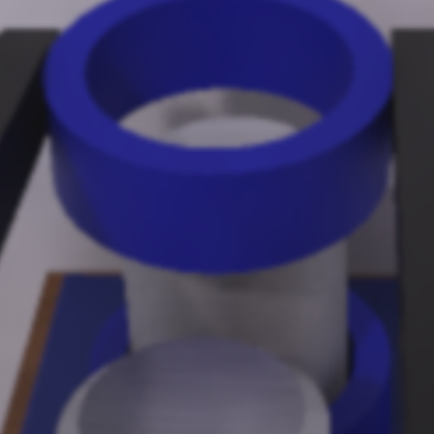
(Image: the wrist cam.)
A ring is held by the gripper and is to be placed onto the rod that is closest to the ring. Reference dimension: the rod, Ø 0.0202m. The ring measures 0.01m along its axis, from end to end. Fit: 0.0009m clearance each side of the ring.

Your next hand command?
Swing the ring's rear end 3 deg away from the camera, pivoting on its leading end. Shift the ring 1 mm right and 6 mm away from the camera. Then slide it straight on.
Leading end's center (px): (222, 164)
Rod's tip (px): (230, 168)
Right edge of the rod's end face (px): (324, 163)
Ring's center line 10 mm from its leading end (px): (220, 67)
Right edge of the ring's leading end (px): (389, 157)
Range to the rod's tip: 16.0 cm
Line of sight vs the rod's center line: 55 deg
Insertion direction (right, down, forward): [0.01, 0.87, 0.50]
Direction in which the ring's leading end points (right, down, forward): [-0.02, 0.84, 0.54]
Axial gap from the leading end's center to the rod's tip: 5 mm
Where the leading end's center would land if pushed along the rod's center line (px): (225, 210)
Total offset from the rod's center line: 6 mm
